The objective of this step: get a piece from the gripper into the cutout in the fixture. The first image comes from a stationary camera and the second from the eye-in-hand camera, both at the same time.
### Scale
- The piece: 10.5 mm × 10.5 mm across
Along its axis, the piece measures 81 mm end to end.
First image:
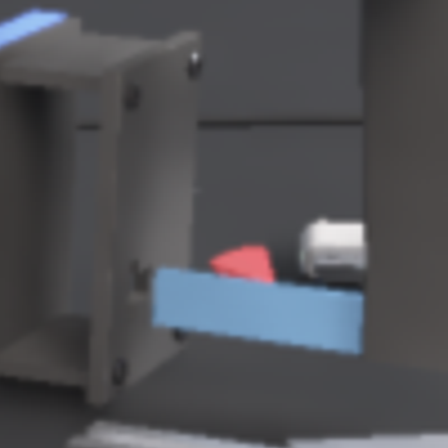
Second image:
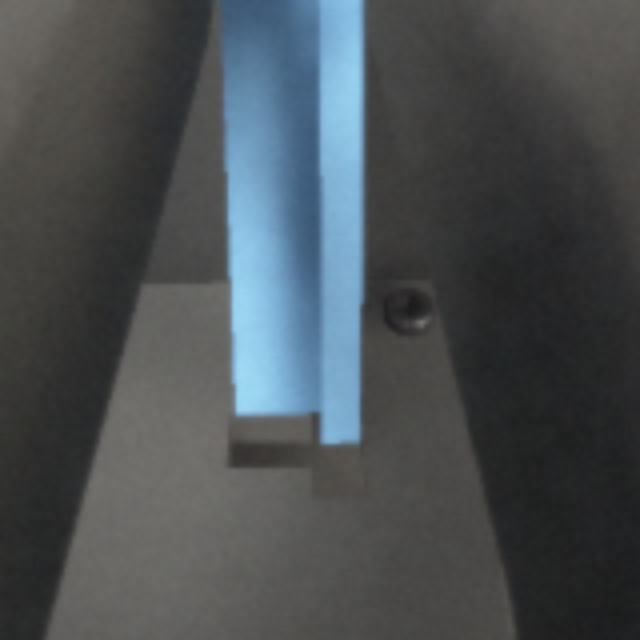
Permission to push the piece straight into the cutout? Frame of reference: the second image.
Yes. It's lined up and straight, so guide it straight in.
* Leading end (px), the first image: [162, 291]
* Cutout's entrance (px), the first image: [139, 286]
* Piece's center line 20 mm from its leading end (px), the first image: [261, 305]
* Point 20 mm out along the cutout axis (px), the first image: [237, 300]
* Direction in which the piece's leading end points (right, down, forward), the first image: [-0.91, -0.17, 0.37]
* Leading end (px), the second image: [297, 395]
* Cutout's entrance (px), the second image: [295, 439]
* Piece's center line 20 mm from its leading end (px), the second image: [294, 208]
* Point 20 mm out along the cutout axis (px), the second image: [291, 258]
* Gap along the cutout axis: 4.8 mm
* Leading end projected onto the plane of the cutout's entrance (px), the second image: [298, 437]
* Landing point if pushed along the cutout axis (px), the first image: [139, 288]
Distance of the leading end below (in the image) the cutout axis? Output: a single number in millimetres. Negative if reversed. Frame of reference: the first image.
0.3
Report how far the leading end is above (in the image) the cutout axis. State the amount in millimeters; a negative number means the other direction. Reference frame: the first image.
-0.3
